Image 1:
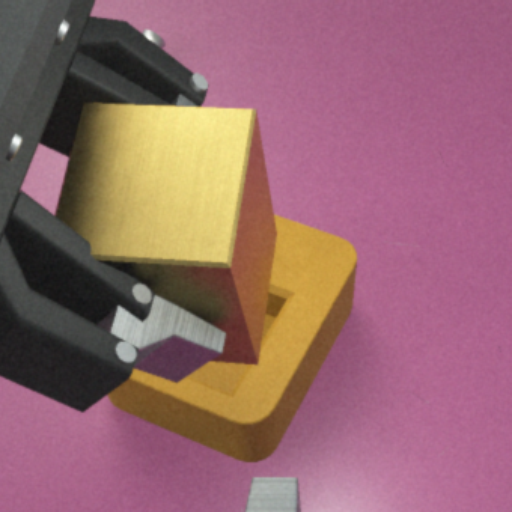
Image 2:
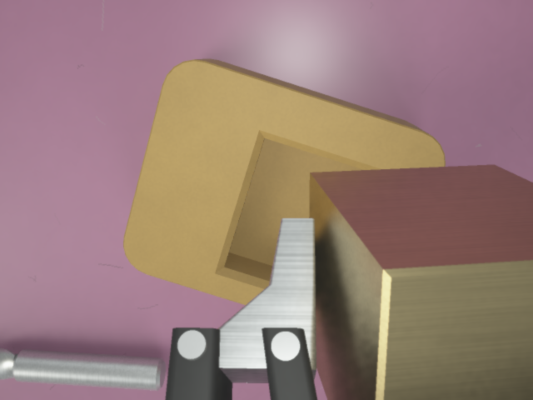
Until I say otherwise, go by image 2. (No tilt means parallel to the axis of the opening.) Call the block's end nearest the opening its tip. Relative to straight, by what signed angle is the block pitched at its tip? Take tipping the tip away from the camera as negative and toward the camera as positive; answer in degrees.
+5°
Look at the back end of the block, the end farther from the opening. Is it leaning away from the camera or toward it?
Away
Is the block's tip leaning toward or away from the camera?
It's leaning toward the camera.
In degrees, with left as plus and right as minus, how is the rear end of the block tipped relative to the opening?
-9°
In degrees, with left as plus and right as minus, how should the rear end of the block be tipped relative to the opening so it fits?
+9°
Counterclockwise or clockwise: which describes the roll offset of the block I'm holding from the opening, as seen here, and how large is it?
Counterclockwise, 18°.
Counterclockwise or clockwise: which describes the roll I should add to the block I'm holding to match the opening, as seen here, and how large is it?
Clockwise, 18°.
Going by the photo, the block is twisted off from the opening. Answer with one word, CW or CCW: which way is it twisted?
CCW
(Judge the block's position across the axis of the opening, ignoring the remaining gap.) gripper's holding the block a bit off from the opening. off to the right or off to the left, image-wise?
to the right
